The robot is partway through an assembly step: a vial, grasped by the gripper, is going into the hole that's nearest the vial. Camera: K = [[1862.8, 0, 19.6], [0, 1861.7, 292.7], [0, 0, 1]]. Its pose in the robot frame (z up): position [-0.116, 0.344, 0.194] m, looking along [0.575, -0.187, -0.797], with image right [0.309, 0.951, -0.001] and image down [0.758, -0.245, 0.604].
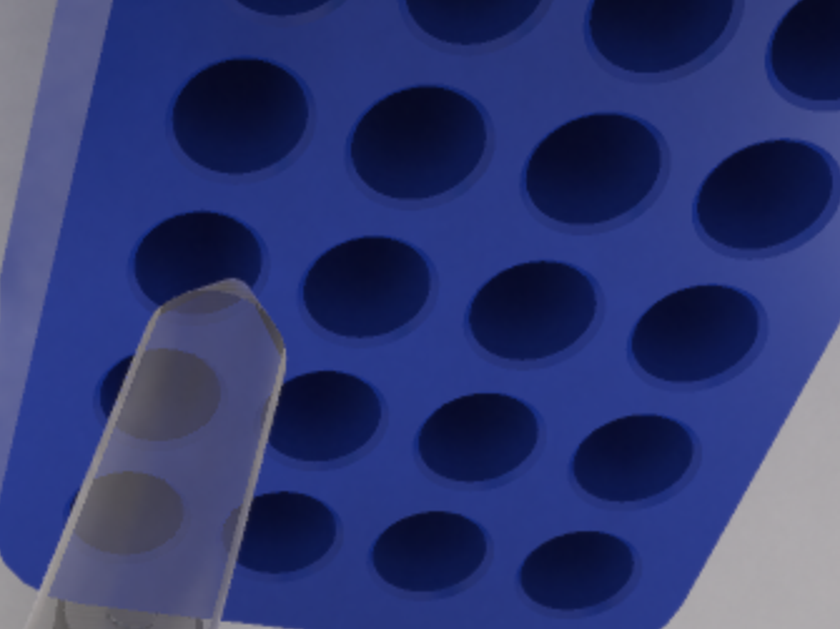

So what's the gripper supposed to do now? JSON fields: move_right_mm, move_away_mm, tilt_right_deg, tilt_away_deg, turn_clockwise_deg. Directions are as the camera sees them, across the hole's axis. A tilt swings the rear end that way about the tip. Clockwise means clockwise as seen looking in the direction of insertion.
{"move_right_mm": 3.0, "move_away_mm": 1.6, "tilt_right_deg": 12, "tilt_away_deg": 11, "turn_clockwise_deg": 0}
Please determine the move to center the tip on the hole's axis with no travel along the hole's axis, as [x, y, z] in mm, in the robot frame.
[1.9, 2.8, 0.0]
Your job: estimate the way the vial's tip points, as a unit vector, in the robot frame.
[0.21, 0.19, -0.96]
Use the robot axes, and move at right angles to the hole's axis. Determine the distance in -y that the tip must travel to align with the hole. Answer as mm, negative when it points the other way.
-2.8
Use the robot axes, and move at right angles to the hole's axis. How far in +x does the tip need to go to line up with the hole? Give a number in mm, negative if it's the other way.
1.9
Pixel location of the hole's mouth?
x=240, y=121
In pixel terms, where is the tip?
x=233, y=293
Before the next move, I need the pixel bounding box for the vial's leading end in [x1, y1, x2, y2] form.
[216, 278, 250, 308]
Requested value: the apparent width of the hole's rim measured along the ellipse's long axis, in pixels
137 px
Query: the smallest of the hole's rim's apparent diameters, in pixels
114 px
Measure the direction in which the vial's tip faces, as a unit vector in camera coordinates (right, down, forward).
[0.25, -0.47, 0.85]
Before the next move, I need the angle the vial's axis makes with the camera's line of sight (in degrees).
29°
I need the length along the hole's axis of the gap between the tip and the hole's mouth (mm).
28.1 mm
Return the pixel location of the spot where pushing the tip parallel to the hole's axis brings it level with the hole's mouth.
x=206, y=113
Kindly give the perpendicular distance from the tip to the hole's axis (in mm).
3.4 mm
